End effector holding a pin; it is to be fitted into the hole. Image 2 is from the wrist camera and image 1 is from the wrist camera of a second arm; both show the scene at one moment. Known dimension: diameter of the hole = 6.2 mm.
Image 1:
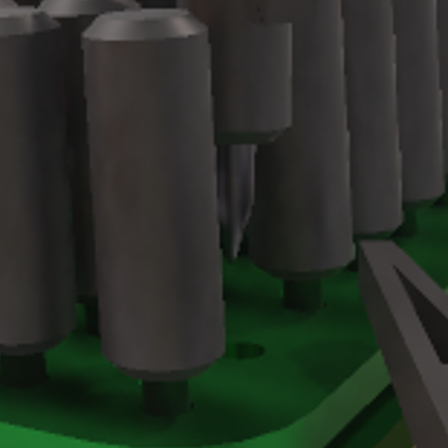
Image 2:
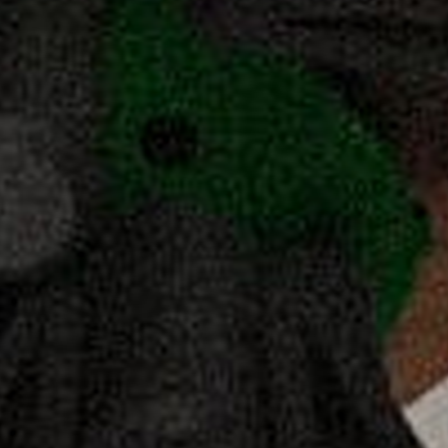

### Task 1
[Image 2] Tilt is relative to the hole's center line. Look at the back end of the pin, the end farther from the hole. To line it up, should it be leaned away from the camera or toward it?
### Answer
Away
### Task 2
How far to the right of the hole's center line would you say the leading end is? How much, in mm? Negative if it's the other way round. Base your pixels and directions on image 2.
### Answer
0
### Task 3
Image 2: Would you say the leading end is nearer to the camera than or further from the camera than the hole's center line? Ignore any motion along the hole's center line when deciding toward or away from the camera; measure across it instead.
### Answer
further
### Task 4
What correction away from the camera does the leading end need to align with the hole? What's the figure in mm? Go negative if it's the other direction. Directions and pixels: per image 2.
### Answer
-1
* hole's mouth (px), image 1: (241, 350)
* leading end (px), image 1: (230, 263)
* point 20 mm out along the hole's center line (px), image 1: (232, 197)
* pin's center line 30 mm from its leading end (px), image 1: (234, 30)
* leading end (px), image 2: (167, 199)
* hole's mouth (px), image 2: (168, 141)
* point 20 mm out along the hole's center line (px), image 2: (171, 233)
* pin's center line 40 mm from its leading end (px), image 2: (174, 389)
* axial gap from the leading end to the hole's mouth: 11 mm
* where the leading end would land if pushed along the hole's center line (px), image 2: (166, 148)
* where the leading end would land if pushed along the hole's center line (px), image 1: (235, 350)
